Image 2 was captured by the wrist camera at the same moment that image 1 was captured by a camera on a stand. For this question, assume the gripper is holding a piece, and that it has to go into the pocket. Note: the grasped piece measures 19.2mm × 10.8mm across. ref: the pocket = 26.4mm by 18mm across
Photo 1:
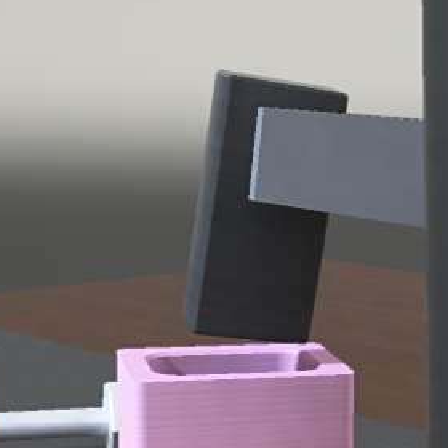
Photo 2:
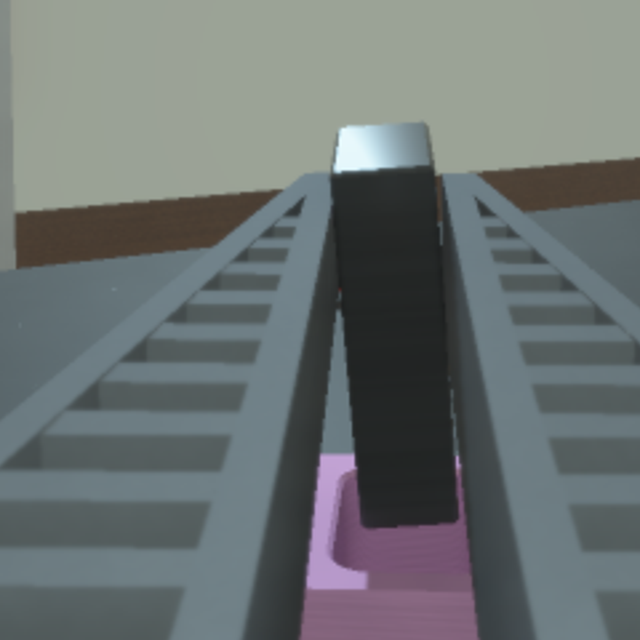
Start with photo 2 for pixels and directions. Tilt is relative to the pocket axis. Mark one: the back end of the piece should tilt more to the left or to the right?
right
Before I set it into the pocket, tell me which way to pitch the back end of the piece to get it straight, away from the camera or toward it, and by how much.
Away from the camera by 8°
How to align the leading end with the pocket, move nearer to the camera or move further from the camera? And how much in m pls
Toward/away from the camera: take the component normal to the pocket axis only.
Further, 0.0018 m
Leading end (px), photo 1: [244, 332]
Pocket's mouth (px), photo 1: [232, 361]
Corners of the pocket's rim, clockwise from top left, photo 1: [144, 353], [299, 348], [324, 369], [158, 375]
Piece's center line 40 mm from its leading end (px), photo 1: [282, 84]
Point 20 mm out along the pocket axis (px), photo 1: [232, 239]
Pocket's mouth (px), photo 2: [413, 514]
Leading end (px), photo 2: [408, 480]
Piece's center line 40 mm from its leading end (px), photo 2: [382, 149]
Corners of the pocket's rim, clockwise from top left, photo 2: [344, 467], [483, 470], [497, 572], [328, 568]
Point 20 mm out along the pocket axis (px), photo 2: [414, 348]
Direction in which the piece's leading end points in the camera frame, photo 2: [0.08, 0.98, 0.21]
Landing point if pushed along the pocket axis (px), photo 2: [408, 521]
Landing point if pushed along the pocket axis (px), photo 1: [244, 361]
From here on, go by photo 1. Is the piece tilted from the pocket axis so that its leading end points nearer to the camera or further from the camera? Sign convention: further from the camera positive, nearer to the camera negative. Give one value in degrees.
3
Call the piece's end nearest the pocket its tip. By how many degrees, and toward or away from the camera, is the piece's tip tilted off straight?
3 degrees, away from the camera.
